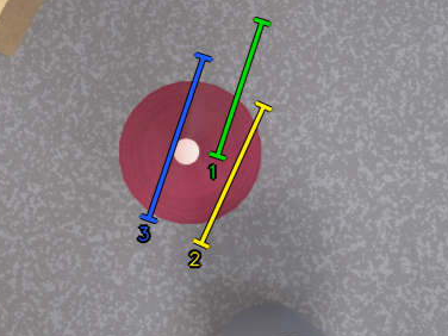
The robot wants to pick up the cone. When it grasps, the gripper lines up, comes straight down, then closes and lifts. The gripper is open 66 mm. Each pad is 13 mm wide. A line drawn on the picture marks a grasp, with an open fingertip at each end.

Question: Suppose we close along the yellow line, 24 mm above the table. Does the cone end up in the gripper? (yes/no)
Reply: no
